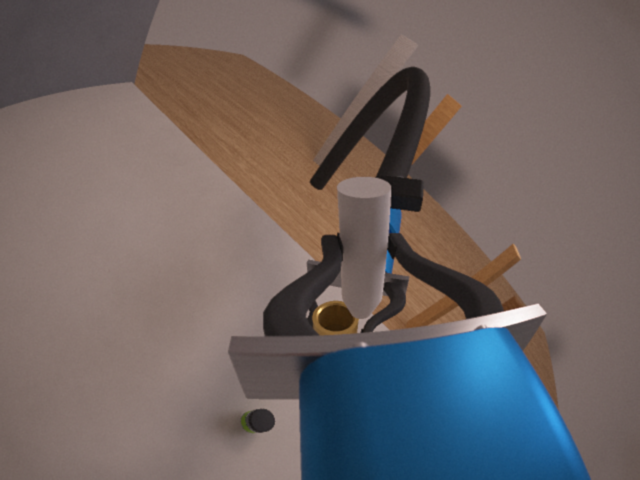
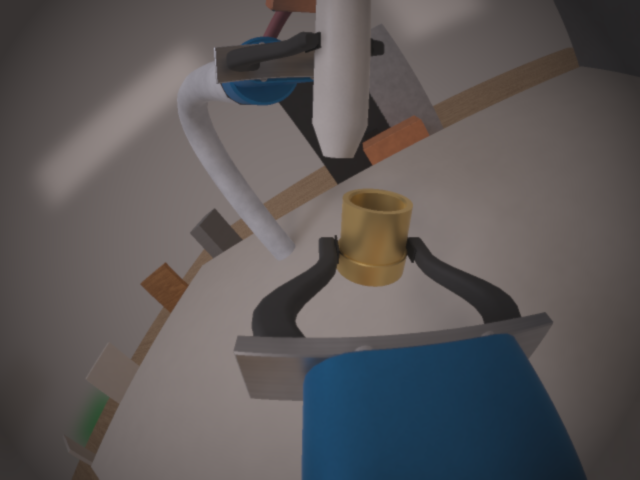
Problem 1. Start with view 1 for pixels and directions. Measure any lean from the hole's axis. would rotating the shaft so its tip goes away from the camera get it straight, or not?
no
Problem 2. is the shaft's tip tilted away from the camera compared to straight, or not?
yes
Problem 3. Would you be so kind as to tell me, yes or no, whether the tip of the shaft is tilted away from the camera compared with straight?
Yes
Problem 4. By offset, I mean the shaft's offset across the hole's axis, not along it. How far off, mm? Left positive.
-16 mm
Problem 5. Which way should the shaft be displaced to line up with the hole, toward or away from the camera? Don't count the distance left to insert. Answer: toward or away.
away
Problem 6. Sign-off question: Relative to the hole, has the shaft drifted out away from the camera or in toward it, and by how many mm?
In toward the camera, 10 mm
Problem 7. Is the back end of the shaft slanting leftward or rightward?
It slants leftward.
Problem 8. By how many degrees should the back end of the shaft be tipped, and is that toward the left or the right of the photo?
2°, toward the right.
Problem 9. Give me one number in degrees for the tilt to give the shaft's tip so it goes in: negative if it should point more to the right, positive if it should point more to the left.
+2°
